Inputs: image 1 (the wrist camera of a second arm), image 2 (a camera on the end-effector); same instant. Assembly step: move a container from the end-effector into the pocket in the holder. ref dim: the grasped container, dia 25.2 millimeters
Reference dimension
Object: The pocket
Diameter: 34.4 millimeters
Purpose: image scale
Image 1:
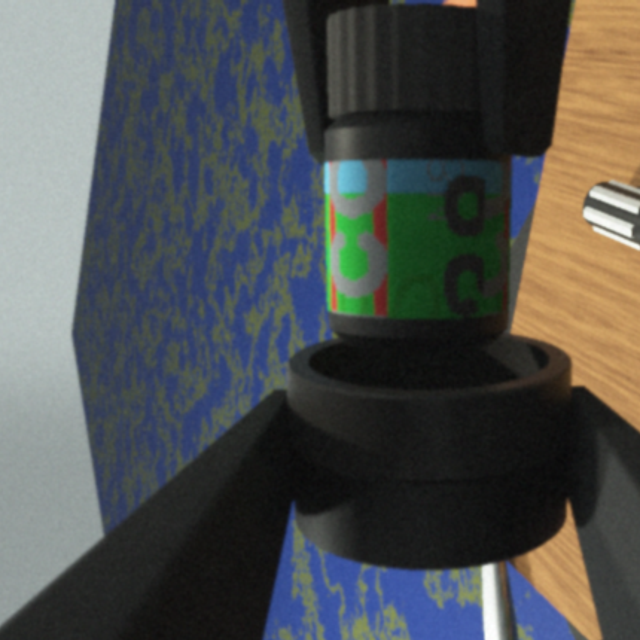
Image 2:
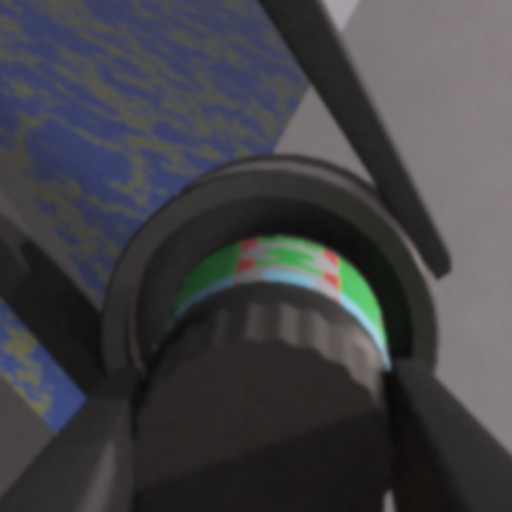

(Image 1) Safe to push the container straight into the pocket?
Not yet. Tilt the container's rear end 5° towards the camera, pivoting on its leading end. Then push it straight in.
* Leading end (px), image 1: (418, 340)
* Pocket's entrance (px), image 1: (428, 357)
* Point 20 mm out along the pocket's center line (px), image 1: (427, 213)
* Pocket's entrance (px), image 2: (267, 341)
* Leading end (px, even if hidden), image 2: (273, 335)
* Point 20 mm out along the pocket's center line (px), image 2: (255, 380)
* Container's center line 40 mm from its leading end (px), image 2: (262, 457)
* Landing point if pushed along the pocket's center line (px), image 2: (275, 331)
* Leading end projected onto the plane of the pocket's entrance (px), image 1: (418, 358)
